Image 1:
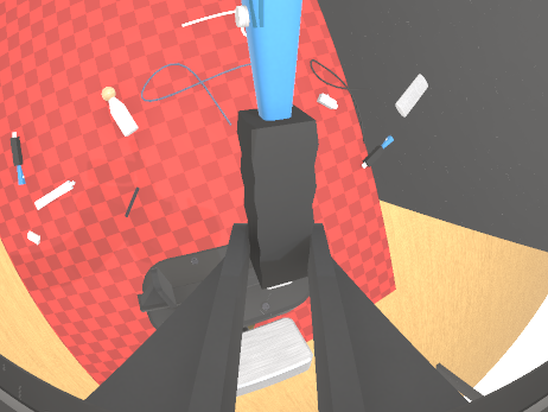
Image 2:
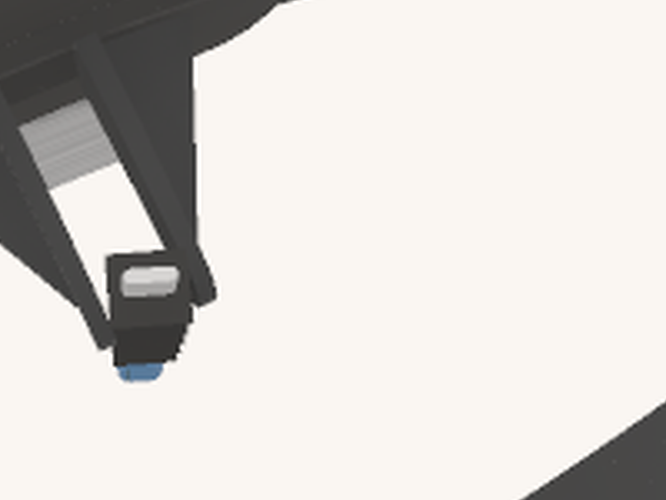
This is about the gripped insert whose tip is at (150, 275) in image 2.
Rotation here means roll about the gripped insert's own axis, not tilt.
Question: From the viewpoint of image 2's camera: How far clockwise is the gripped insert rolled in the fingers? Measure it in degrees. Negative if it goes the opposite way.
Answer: 19

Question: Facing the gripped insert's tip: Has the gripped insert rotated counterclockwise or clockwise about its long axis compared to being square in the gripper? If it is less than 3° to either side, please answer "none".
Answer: Clockwise

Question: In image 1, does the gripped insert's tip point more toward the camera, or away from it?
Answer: Away

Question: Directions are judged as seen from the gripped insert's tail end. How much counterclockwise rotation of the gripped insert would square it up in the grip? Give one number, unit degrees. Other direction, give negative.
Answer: -19

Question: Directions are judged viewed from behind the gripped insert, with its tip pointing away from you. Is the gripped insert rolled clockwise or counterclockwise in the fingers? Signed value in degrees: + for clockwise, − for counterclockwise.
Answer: -19
